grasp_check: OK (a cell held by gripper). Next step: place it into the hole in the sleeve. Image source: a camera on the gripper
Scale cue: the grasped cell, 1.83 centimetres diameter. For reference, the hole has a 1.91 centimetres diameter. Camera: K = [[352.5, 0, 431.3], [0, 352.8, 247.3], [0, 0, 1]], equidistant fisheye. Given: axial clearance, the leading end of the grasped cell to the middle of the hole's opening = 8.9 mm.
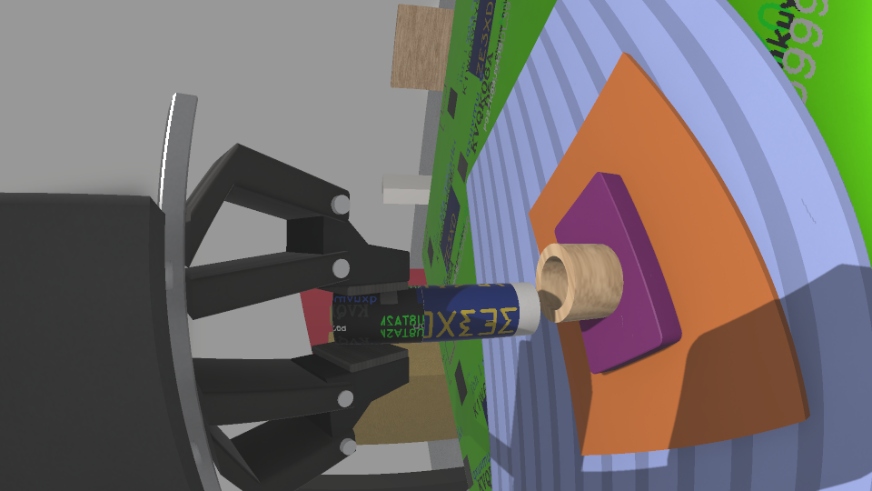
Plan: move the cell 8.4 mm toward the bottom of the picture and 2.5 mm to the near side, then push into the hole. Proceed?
Not yet. That move goes the wrong way. Move the cell 8.4 mm toward the top of the picture and 2.5 mm to the near side. Then slide it straight in.
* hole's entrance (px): [553, 283]
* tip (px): [529, 308]
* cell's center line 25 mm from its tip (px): [459, 312]
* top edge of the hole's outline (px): [552, 256]
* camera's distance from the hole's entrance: 12.6 cm
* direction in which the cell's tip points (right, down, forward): [0.98, 0.00, 0.19]
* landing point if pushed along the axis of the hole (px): [551, 307]
